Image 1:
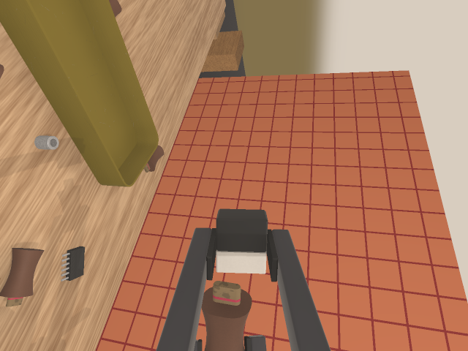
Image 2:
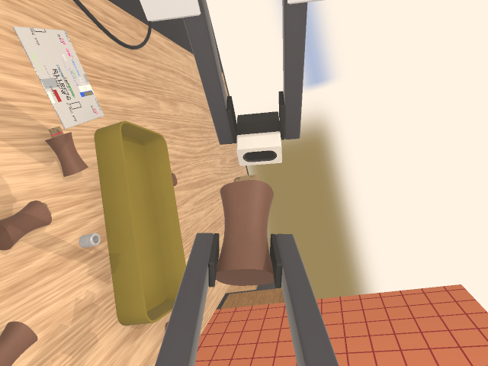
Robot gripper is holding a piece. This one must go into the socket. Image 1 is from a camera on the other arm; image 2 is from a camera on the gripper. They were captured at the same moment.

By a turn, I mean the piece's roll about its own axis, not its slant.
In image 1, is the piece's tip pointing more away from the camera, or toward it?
Toward
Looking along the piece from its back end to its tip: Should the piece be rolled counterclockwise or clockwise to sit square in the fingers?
Clockwise
